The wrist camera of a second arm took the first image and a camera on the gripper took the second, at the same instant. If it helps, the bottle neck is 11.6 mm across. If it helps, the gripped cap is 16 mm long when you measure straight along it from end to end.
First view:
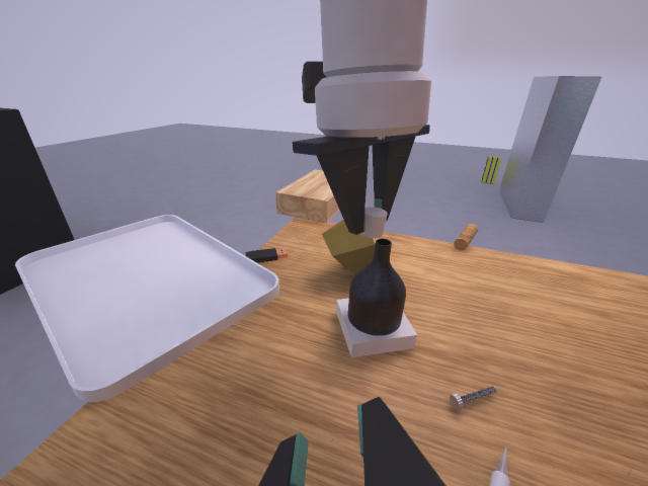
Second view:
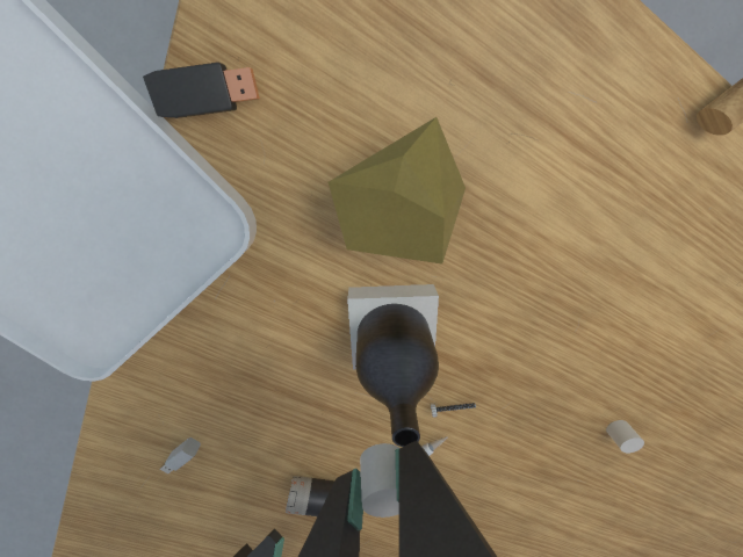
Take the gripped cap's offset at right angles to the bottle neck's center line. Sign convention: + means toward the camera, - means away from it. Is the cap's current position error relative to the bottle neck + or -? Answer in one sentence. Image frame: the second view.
The error is +.
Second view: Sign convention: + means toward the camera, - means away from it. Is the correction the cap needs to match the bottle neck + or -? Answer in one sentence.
The correction is -.
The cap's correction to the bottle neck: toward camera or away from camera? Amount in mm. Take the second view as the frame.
Away from camera, 1 mm.
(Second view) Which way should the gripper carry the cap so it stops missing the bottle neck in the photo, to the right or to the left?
It should carry it to the right.
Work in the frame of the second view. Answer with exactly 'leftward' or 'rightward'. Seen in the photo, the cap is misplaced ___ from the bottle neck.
leftward
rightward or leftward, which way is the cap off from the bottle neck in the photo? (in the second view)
leftward
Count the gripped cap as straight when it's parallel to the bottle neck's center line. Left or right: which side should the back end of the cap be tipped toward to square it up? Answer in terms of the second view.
Left
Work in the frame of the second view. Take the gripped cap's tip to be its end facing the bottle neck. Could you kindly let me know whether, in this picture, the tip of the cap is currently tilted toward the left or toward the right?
The tip is tilted toward the left.
